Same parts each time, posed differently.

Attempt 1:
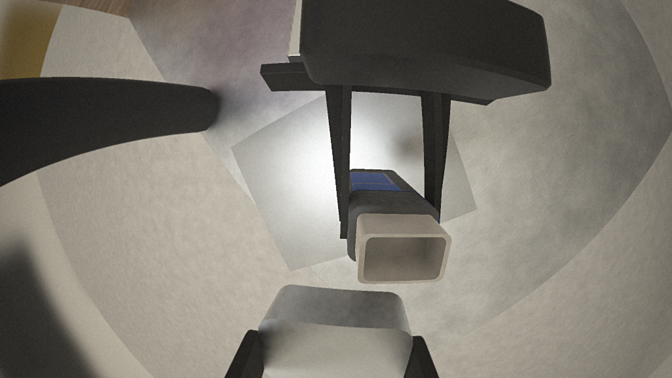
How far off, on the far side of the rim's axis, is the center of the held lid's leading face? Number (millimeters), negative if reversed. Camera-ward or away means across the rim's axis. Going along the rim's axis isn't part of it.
8.0
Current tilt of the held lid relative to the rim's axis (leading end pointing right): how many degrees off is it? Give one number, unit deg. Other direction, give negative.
2
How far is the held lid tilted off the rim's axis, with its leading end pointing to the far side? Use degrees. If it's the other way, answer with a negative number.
6
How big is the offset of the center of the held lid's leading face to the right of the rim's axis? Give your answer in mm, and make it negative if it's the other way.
-25.3
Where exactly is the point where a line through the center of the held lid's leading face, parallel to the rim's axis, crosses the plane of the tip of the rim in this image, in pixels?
(339, 291)

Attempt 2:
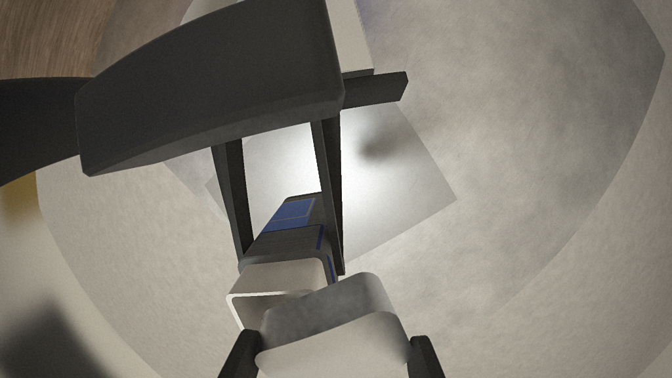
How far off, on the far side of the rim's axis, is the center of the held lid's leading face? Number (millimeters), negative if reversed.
-7.6
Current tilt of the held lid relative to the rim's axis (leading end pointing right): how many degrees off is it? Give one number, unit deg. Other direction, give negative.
-8
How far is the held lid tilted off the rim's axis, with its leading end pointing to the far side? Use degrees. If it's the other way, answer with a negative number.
2
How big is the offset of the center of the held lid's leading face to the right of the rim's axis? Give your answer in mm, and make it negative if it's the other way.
17.8
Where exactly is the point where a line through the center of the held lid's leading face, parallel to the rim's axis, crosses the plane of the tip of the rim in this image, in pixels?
(331, 310)

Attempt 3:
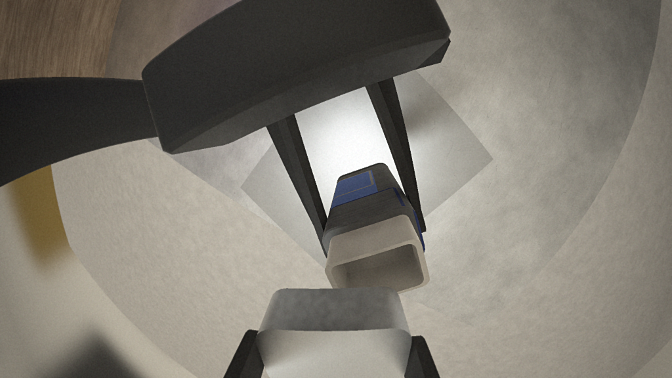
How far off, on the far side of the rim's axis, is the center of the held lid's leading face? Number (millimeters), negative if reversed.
7.7
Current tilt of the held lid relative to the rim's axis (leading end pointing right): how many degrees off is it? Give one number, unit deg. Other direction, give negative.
-3
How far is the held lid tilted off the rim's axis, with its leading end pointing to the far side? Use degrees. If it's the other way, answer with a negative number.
3
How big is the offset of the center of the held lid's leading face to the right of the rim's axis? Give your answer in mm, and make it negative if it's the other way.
-13.8
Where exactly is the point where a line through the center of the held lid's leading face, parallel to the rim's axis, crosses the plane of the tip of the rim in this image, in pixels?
(338, 294)

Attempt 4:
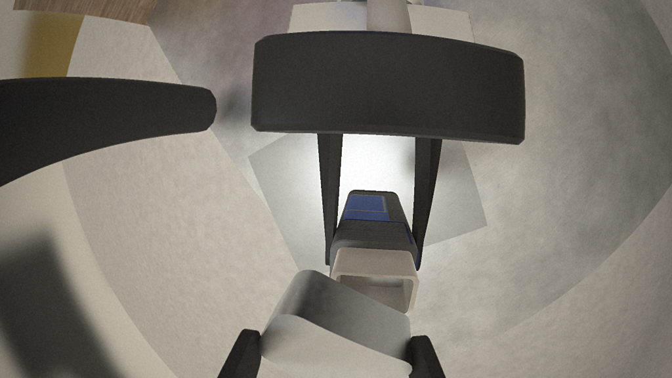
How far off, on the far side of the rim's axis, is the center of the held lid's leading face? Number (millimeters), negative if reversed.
-5.0
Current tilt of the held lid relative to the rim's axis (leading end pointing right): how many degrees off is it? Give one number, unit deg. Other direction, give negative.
2
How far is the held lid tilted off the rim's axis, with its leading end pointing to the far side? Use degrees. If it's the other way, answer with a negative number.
-5
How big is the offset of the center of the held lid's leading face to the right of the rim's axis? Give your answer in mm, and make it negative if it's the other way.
-10.0
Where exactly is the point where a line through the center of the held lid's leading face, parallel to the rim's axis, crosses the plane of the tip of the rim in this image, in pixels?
(347, 284)

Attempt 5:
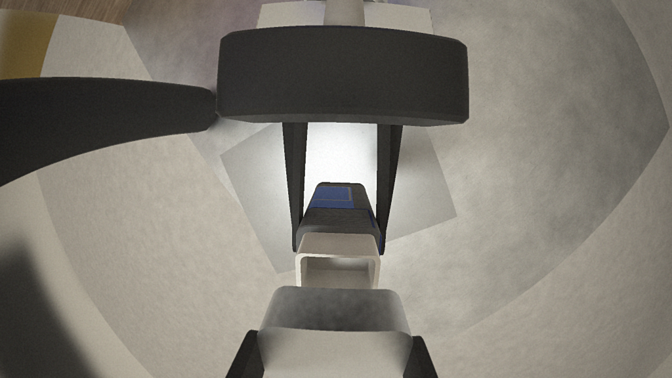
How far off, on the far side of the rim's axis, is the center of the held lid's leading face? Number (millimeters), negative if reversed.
0.0
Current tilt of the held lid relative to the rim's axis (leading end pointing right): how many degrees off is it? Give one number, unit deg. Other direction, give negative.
0
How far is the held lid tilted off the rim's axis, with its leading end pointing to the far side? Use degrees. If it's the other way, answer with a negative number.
0
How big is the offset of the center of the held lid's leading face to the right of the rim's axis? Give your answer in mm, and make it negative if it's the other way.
0.0
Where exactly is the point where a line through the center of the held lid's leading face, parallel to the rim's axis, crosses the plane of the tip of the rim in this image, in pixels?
(337, 277)

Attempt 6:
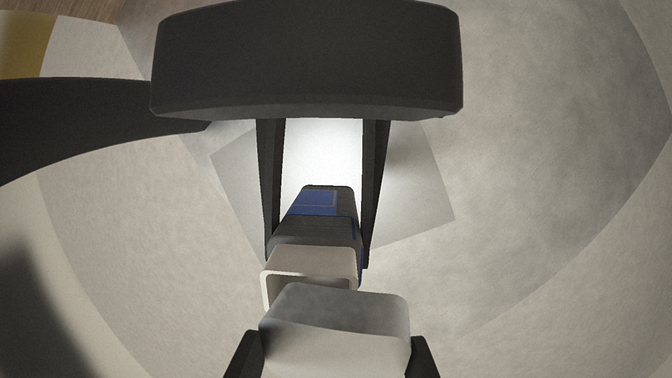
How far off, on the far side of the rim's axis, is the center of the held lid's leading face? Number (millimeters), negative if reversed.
0.5
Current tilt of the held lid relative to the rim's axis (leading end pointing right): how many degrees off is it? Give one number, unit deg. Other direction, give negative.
10
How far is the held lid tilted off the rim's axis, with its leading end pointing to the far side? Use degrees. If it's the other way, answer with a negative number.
1
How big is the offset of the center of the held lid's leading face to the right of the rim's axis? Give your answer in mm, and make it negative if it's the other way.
11.7
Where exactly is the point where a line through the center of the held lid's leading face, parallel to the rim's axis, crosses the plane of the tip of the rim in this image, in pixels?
(342, 302)
